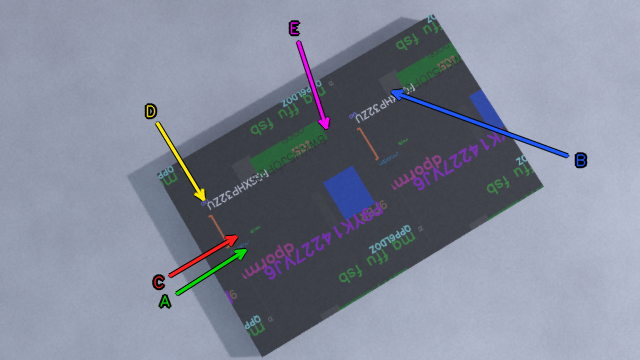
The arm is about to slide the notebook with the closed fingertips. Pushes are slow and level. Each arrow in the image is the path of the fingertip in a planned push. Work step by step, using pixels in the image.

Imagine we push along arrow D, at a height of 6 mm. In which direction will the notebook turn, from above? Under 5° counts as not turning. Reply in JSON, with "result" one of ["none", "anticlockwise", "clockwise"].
Center of mass: (349, 182)
Path: (157, 123) to (203, 198)
Looking along the push, its line passes 58 mm right of the center of mass.
Pushing on the right turns it counterclockwise.
Answer: {"result": "anticlockwise"}
